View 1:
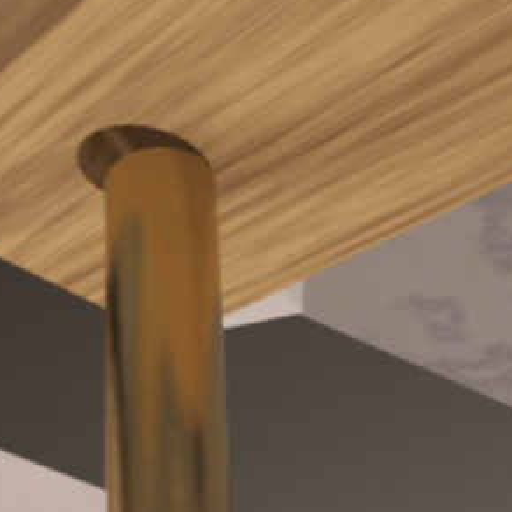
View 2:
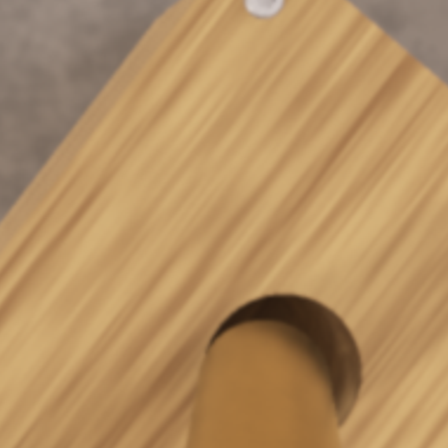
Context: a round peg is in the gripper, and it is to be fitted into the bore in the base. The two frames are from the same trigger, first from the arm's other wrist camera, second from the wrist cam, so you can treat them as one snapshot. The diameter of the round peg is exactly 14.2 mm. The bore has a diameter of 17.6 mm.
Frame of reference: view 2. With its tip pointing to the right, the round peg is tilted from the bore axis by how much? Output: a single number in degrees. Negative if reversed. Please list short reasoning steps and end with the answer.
Tip at (264, 385)
20 mm back along its center line: (263, 432)
If it were straight, that would be at (297, 412)
The difference has a component of 33.2 px to the left
At about 10.33 px/mm, that's 33.2 / 10.33 = 3.2 mm
Its back end leans asin(3.2 / 20) = 9° that way, so its tip points to the right
Answer: 9
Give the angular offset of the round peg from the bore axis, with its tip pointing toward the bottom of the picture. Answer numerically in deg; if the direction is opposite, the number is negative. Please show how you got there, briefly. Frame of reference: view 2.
Tip at (264, 385)
20 mm back along its center line: (263, 432)
If it were straight, that would be at (297, 412)
The difference has a component of 19.4 px toward the bottom of the picture
At about 10.36 px/mm, that's 19.4 / 10.36 = 1.9 mm
Its back end leans asin(1.9 / 20) = 5° that way, so its tip points toward the top of the picture
Answer: -5
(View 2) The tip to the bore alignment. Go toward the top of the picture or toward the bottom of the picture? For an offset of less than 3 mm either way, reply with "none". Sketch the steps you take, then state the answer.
Tip at (264, 385), bore at (282, 374)
Gap along the axis ≈ 2.8 mm
Pushed straight in, it lands at (259, 382)
Its miss has a component of 7.7 px toward the bottom of the picture
Scale that way ≈ 9.17 px/mm
Offset = 7.7 / 9.17 = 0.8 mm
Answer: none
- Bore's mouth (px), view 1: (144, 168)
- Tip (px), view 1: (160, 185)
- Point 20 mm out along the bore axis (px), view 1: (121, 306)
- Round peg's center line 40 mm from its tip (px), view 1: (167, 467)
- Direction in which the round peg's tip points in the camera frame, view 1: [-0.04, -0.93, 0.37]
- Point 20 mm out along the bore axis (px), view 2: (317, 399)
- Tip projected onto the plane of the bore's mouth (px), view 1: (163, 166)
